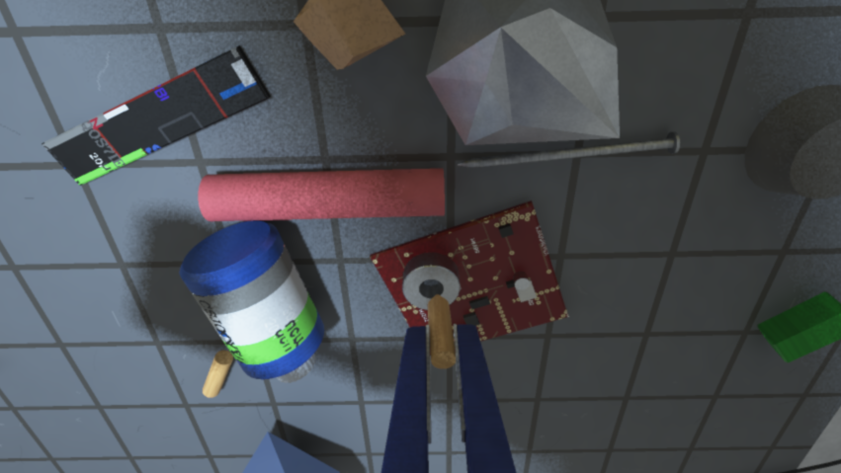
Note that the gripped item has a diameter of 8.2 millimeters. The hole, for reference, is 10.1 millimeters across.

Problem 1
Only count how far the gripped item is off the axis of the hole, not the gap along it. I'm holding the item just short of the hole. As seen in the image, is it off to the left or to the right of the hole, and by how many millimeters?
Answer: To the right, 2 mm
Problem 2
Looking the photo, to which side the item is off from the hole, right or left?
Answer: Right
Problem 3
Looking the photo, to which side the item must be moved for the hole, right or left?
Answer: Left
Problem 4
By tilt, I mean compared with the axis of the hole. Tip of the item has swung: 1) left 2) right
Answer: 1
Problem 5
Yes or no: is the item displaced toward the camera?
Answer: Yes
